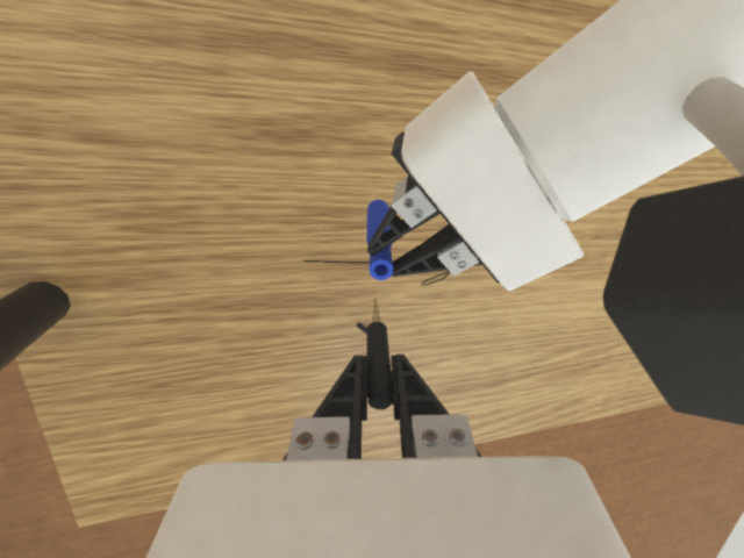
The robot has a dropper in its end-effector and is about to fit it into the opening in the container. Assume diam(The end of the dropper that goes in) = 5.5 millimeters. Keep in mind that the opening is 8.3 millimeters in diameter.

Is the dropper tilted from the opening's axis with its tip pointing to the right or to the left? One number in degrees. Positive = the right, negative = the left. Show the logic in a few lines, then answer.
Tip at (375, 298)
50 mm back along its center line: (378, 368)
If it were straight, that would be at (376, 368)
The difference has a component of 2.5 px to the right
At about 2.42 px/mm, that's 2.5 / 2.42 = 1.0 mm
Its tail end leans asin(1.0 / 50) = 1° that way, so its tip points to the left
So: -1

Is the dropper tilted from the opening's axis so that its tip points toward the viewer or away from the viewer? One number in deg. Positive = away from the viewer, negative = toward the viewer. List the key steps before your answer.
If it were straight, the dropper would be seen about 36° from end-on
It's seen about 36° from end-on
Its tail end leans 36 - 36 = 0°
So: 0
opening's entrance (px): (381, 270)
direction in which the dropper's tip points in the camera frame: [-0.02, -0.55, 0.83]
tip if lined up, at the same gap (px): (382, 297)
